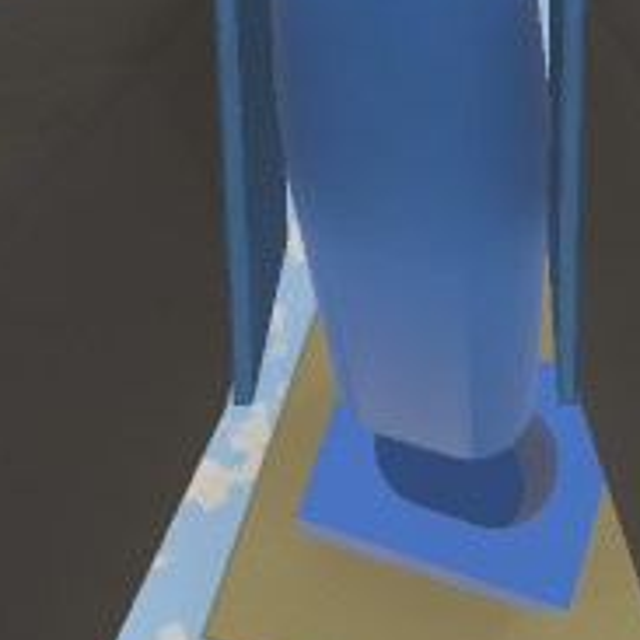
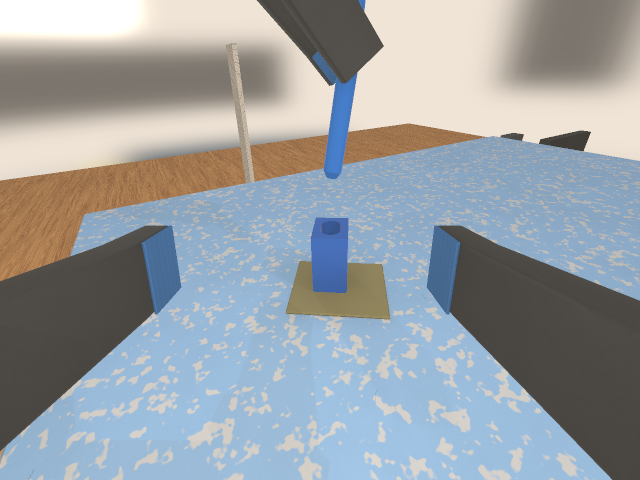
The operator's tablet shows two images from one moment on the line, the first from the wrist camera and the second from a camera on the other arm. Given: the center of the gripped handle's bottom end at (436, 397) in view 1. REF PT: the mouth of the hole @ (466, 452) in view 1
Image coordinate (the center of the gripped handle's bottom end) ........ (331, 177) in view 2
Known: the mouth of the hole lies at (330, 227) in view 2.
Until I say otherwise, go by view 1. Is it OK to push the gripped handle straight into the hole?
No. Swing the gripped handle's back end 4° right and 10° toward the bottom of the picture, pivoting on its bottom. Shift the gripped handle 4.5 mm right and 1.9 mm toward the bottom of the picture. Then slide it straight in.
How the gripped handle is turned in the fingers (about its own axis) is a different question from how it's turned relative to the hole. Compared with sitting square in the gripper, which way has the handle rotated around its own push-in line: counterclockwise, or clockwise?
It has rotated clockwise, by 17 degrees.
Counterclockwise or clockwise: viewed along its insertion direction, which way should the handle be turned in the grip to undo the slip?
It should be turned counterclockwise in the grip.
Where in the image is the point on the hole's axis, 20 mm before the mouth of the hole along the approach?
(481, 433)
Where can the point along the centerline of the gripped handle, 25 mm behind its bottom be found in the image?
(428, 295)
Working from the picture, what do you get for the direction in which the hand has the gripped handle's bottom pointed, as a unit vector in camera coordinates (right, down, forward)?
[0.00, 0.52, 0.85]
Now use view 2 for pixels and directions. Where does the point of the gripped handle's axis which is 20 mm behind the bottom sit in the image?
(337, 141)
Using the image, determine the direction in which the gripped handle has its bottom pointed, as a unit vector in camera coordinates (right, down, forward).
[-0.13, 0.92, 0.37]
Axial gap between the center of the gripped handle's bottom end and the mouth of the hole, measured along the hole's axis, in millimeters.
30.6 mm
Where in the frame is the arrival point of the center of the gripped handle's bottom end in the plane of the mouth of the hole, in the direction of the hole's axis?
(331, 224)
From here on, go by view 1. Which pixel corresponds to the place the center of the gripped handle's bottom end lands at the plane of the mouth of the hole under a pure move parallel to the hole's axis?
(420, 431)
